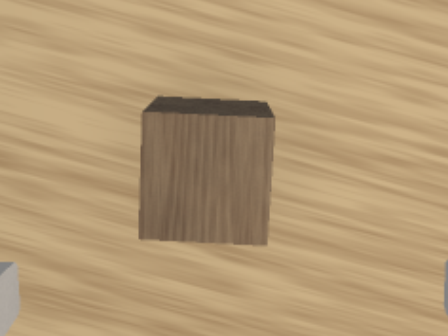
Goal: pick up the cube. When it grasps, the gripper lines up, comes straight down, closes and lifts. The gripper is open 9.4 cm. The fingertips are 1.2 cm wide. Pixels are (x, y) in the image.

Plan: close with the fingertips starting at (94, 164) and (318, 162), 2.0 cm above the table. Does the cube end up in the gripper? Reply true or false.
true
